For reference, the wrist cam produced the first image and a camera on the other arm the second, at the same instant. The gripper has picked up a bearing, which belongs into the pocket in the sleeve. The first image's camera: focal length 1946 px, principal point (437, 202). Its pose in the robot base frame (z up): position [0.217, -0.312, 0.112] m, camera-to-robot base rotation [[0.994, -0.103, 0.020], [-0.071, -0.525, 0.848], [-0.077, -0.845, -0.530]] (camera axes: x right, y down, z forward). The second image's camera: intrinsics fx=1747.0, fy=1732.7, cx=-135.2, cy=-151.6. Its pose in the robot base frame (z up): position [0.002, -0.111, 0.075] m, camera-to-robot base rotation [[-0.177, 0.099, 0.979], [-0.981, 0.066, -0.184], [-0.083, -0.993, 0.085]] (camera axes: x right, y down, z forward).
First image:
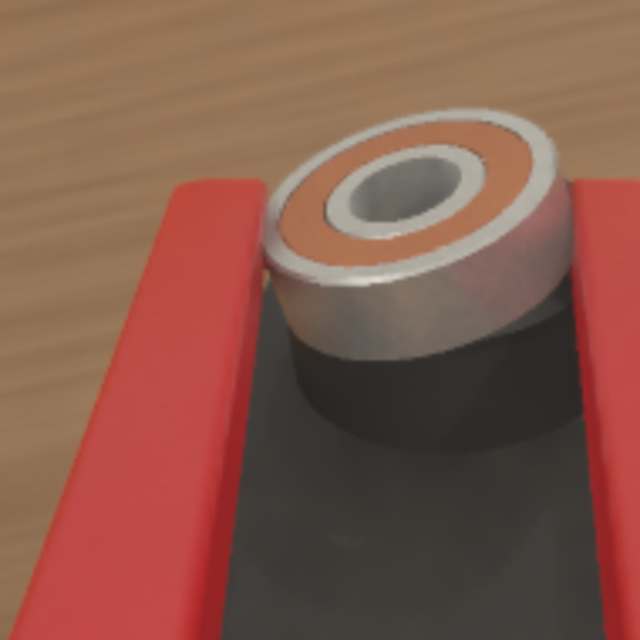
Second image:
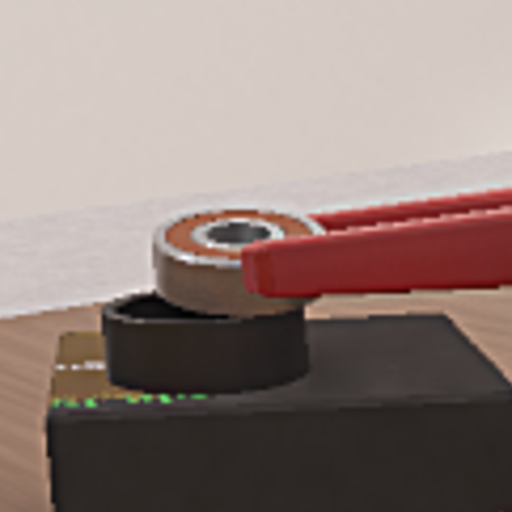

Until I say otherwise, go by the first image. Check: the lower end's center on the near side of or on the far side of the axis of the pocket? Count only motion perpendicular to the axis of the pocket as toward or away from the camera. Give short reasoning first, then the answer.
The first image: lower end at (430, 266), pocket at (451, 251)
The second image: lower end at (241, 283), pocket at (200, 303)
Let g be the gap along the axis, d the offset away from the first image's camera, and s the offset to the right in the first image
s ≈ -1.7 mm
In the first image it looks -0.9 mm out along the axis: 0.83 g + 0.55 d = -0.9
In the second image it looks 5.3 mm across the axis (right is positive): -0.95 d - 0.32 s = 5.3
Solving: g = 2.2 mm, d = -5.0 mm
Answer: Near side
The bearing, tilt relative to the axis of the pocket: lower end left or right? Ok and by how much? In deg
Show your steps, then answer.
Lower end at (430, 266)
10 mm back along its center line: (391, 149)
If it were straight, that would be at (418, 146)
The difference has a component of 27.5 px left
At about 14.43 px/mm, that's 27.5 / 14.43 = 1.9 mm
Its rear end leans asin(1.9 / 10) = 11° that way, so its lower end points right
Answer: Right, 11°
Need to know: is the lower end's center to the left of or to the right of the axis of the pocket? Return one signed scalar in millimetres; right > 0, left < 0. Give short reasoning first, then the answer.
Lower end at (430, 266), pocket at (451, 251)
Gap along the axis ≈ 2.3 mm
Pushed straight in, it lands at (432, 292)
Its miss has a component of 22.7 px left
Scale that way ≈ 13.58 px/mm
Offset = 22.7 / 13.58 = 1.7 mm
Answer: -1.7
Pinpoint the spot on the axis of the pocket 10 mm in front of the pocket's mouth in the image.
(441, 136)
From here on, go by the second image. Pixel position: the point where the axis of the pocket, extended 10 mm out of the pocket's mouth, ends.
(193, 225)
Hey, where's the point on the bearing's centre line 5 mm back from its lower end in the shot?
(238, 246)
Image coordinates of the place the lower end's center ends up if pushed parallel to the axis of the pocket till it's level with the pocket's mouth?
(242, 301)
